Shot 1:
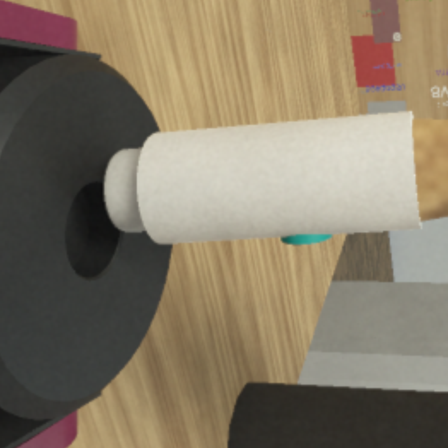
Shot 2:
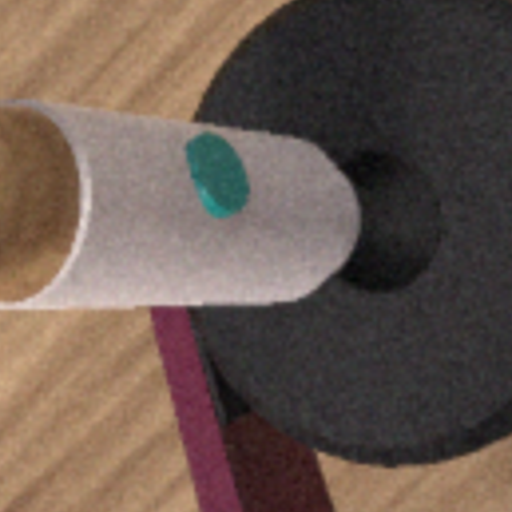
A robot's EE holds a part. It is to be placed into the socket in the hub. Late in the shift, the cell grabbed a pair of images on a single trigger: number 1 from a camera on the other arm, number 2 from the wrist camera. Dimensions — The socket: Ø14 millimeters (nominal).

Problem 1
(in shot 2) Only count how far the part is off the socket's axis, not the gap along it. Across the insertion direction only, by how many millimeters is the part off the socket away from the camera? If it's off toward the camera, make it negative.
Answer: +5.8 mm

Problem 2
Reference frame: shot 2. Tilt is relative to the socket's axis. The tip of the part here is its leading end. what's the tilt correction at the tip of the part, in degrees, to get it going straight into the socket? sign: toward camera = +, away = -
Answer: -5°

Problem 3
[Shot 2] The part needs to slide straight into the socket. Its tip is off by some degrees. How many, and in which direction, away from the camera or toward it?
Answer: 5 degrees, toward the camera.

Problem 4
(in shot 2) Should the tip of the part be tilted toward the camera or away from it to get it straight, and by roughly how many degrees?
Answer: Away from the camera, 5°

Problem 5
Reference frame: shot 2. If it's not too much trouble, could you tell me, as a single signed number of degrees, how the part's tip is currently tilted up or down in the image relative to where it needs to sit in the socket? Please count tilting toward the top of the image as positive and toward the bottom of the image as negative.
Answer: -4°

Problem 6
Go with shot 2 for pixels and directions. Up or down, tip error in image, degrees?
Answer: Down 4°
